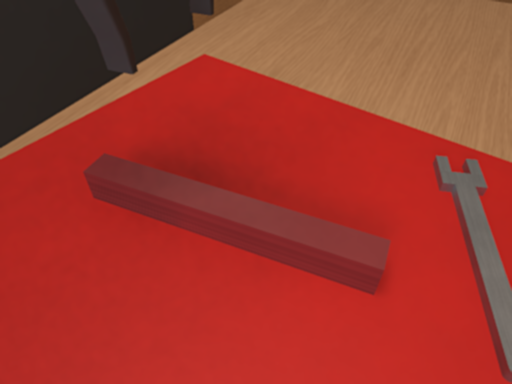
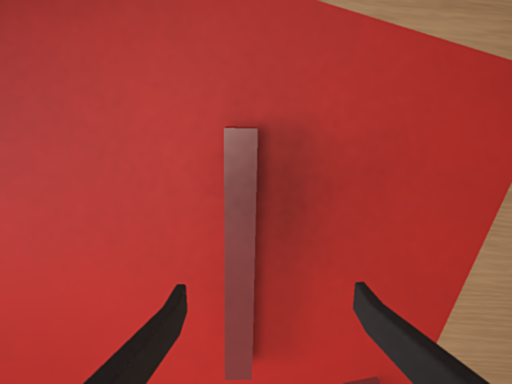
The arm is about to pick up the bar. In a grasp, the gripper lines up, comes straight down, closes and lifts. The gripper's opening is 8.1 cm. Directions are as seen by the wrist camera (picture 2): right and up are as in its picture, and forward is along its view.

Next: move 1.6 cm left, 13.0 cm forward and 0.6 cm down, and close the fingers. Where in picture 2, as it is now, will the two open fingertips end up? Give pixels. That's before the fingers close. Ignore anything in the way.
(201, 255) and (291, 254)

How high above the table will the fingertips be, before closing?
0.7 cm

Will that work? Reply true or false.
true
